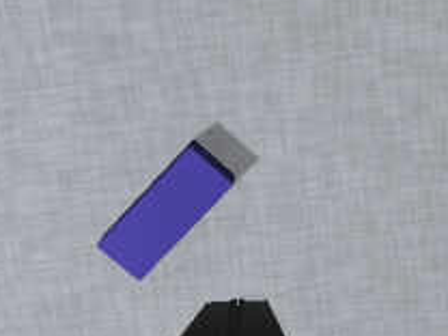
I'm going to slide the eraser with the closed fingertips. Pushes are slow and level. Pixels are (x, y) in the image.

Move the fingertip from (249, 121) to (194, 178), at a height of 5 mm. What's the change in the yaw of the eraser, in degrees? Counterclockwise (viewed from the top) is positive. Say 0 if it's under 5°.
0
